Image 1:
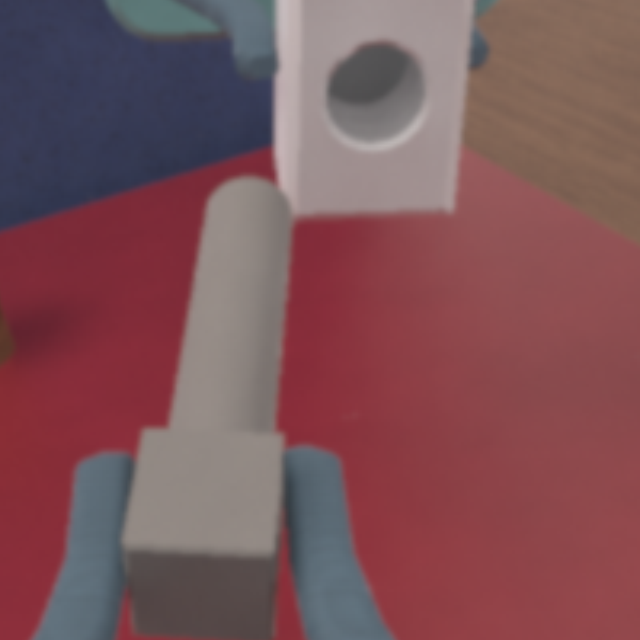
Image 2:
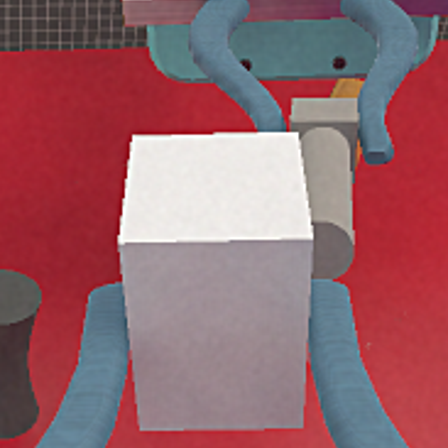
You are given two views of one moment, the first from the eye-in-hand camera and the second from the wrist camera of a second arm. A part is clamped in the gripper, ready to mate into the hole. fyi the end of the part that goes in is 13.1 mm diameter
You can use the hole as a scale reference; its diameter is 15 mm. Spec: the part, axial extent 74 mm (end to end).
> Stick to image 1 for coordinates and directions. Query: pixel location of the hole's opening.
[376, 97]

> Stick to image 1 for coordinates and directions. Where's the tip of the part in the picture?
[249, 215]

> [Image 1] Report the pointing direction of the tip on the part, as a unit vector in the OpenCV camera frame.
[0.13, -0.72, 0.68]

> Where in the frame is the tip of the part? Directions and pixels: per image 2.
[319, 252]

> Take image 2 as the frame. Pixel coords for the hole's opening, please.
[217, 220]

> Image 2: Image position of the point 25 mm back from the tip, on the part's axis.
[321, 201]

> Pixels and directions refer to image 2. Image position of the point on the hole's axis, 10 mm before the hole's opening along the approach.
[217, 189]

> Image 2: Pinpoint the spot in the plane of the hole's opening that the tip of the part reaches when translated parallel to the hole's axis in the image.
[323, 280]

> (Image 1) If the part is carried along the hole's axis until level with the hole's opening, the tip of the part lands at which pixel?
[247, 192]

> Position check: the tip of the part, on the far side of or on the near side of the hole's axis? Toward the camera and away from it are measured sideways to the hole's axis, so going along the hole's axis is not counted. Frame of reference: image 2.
Far side

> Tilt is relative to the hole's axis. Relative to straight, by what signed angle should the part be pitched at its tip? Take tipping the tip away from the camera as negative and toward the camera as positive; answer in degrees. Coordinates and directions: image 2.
-11°

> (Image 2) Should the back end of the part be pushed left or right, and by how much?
Left, 5°

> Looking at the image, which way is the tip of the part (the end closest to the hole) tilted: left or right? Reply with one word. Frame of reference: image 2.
left

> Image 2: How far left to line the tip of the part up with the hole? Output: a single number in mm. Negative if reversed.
+18.2

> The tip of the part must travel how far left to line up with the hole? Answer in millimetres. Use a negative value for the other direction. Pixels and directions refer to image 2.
+18.2
